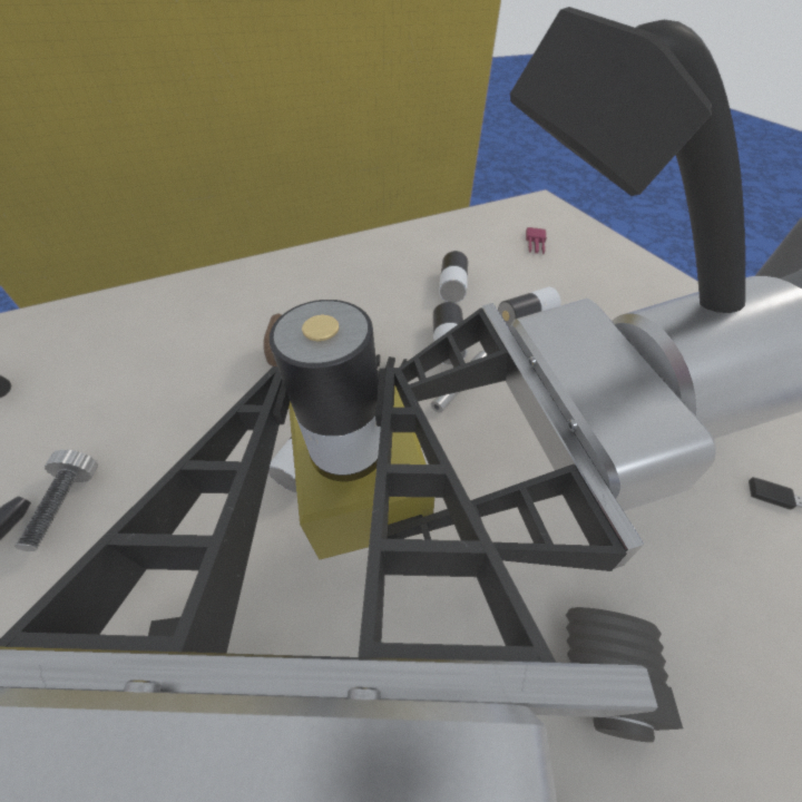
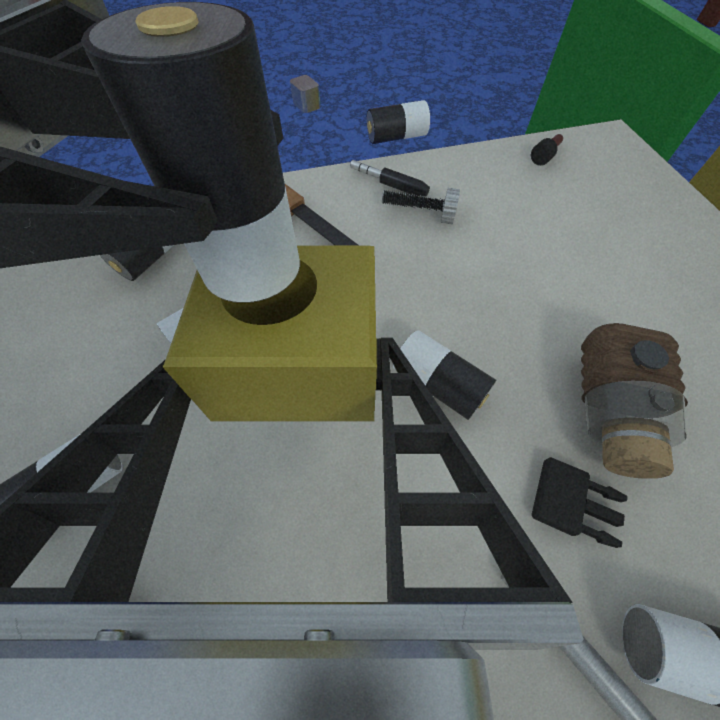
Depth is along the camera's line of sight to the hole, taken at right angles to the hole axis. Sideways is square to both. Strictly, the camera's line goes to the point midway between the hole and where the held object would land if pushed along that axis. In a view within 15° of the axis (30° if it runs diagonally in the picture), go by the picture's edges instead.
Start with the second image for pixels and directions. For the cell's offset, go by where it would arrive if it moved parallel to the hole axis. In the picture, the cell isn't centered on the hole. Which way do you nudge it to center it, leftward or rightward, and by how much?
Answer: Rightward, 2.8 mm
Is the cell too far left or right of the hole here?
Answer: left
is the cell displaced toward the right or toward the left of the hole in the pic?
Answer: toward the left
